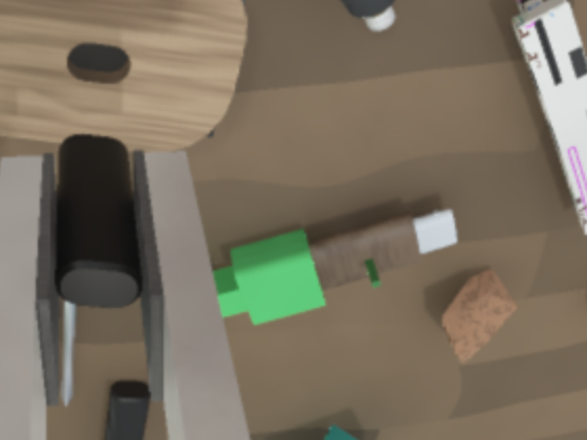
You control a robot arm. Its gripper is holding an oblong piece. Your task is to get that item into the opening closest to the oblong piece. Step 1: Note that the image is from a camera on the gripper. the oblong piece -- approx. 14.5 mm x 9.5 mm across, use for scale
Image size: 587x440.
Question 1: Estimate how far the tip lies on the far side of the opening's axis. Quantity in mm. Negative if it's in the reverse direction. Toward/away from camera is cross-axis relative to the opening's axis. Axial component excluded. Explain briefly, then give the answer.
Tip at [93, 153], opening at [98, 63]
Gap along the axis ≈ 27.2 mm
Pushed straight in, it lands at [91, 94]
Its miss has a component of 30.7 px to the far side
Scale that way ≈ 3.92 px/mm
Offset = 30.7 / 3.92 = 7.8 mm
Answer: +7.8

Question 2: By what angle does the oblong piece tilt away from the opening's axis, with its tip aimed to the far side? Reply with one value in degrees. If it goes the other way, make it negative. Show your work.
If it were straight, the oblong piece would be seen about 30° from end-on
It's seen about 30° from end-on
Its back end leans 30 - 30 = 0°
Answer: 0

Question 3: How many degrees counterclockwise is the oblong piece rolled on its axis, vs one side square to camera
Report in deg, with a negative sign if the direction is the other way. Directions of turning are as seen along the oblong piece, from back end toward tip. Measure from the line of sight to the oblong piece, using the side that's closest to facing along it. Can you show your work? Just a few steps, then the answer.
Across its tip, its midline runs from [63, 149] to [123, 156]
Square to the camera, that would run from [62, 153] to [123, 152]
So it's rolled about 10° clockwise
Answer: -10

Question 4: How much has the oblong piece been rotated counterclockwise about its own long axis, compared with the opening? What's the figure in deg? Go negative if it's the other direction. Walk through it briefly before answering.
Across its tip, its midline runs from [63, 149] to [123, 156]
Matched to the opening, that would run from [63, 149] to [123, 156]
So it's rolled about 0°
Answer: 0

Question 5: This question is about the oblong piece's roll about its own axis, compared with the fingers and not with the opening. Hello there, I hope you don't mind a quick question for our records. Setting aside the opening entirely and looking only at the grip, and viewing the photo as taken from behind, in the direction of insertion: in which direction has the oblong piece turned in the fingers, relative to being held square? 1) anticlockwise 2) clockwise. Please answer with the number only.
2

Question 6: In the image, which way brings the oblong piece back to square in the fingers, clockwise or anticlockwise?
anticlockwise
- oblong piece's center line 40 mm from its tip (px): [98, 271]
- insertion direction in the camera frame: [-0.12, -0.40, 0.91]
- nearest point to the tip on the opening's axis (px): [101, 119]
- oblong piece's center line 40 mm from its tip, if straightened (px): [98, 271]
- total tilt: 0 degrees
